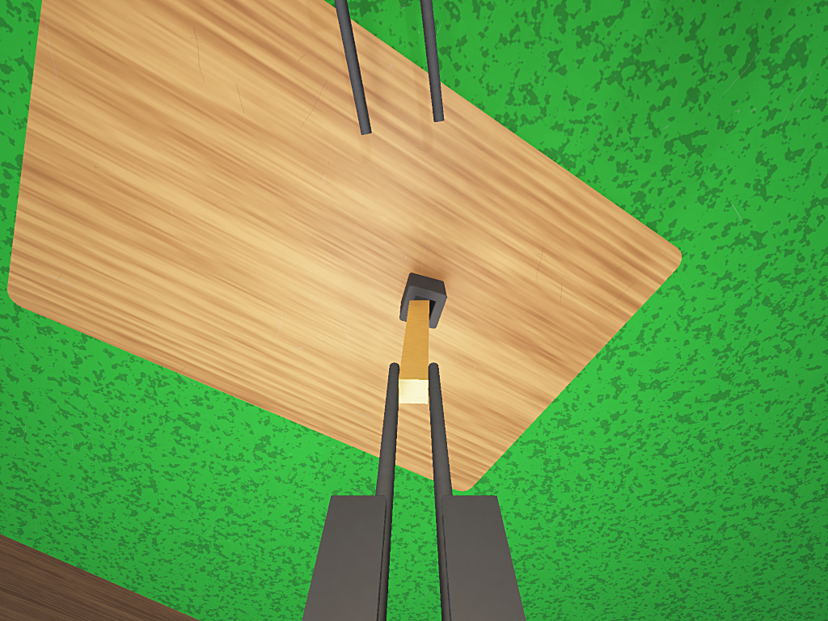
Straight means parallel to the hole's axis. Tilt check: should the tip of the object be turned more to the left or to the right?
left
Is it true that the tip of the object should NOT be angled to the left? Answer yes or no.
no
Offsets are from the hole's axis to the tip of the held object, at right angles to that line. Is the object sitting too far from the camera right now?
No
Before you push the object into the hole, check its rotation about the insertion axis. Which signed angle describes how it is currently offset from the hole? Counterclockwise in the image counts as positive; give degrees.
+16°
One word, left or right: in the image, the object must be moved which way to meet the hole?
right
